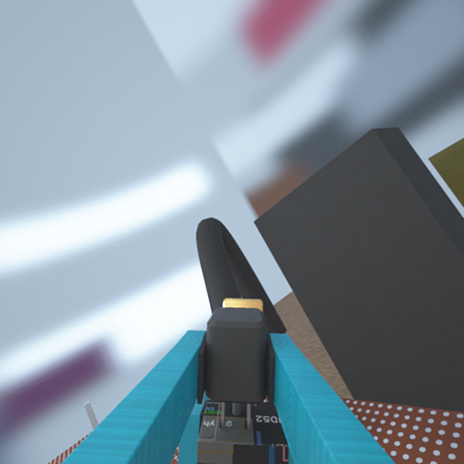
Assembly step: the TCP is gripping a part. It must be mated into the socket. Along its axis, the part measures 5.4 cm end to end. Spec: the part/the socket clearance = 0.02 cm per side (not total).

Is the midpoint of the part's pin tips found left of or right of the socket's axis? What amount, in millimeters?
1 mm right

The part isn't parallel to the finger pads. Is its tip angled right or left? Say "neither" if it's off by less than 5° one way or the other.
neither

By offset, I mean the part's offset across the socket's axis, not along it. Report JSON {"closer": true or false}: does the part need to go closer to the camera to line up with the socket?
{"closer": false}

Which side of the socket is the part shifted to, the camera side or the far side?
The camera side, 3 mm.

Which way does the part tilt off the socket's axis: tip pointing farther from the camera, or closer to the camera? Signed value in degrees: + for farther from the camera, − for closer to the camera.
0.0

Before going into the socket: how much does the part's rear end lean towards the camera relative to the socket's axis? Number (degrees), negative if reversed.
0.0

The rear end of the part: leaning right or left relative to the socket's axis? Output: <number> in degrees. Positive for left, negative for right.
0.4
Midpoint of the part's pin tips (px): (236, 420)
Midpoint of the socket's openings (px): (234, 417)
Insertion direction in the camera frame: [-0.02, 1.00, -0.08]
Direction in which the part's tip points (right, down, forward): [-0.01, 1.00, -0.08]
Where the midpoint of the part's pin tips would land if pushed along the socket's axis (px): (236, 421)
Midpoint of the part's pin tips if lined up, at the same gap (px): (234, 416)
